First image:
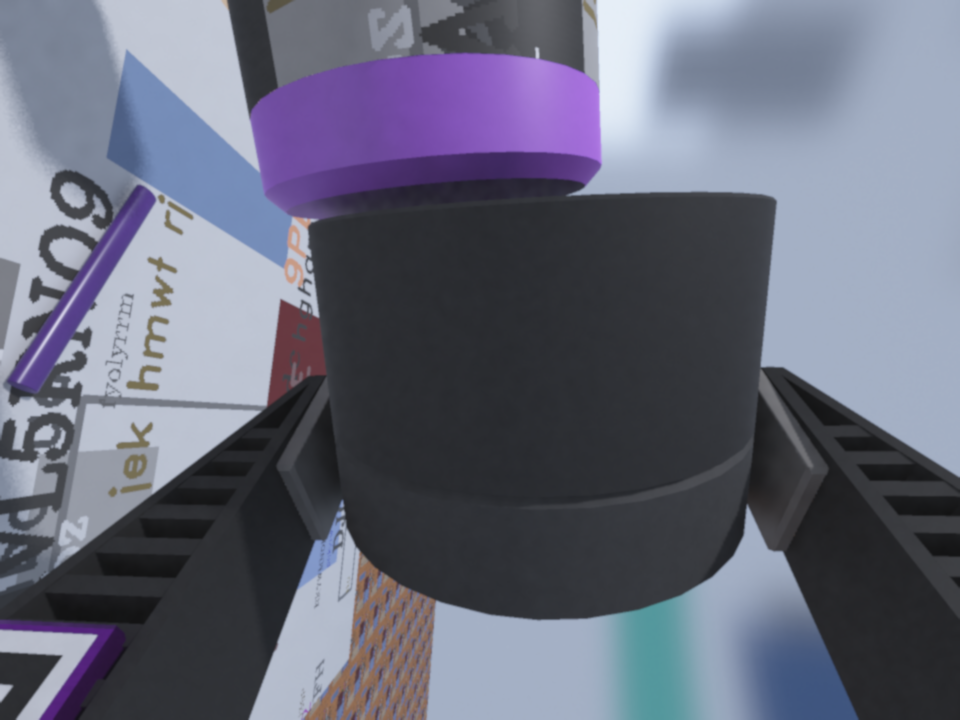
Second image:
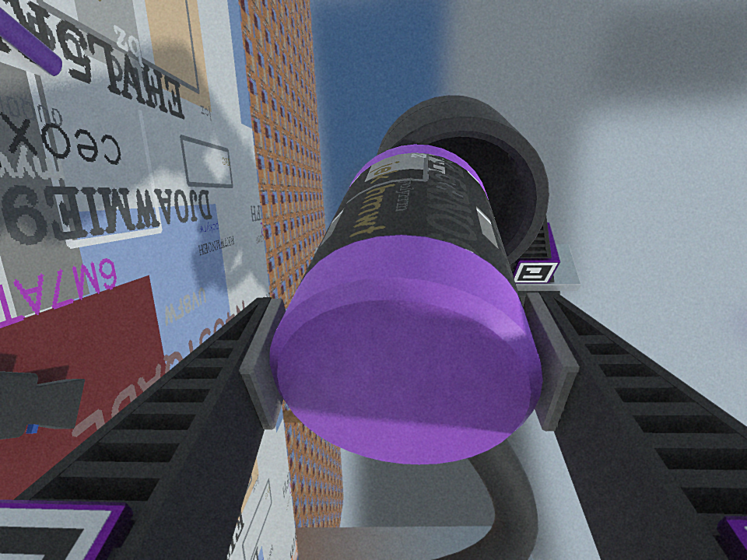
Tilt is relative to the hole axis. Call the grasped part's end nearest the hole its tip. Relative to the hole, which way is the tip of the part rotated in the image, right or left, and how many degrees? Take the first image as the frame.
Right, 3 degrees
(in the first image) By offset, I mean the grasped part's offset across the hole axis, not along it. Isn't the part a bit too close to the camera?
No
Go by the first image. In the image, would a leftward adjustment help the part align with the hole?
No
